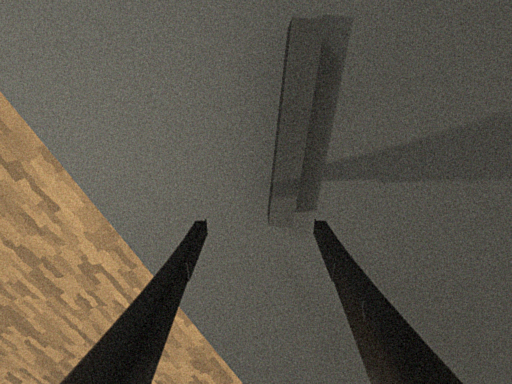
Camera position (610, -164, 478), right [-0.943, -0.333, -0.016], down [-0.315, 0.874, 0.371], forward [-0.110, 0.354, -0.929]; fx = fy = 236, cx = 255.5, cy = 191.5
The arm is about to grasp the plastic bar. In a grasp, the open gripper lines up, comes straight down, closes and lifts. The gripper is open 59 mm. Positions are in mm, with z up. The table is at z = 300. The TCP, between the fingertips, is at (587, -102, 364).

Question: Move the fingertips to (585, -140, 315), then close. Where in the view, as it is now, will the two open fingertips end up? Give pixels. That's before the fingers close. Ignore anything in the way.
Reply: (239, 147) and (325, 147)

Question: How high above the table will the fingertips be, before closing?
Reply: 15 mm

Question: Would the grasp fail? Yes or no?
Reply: No
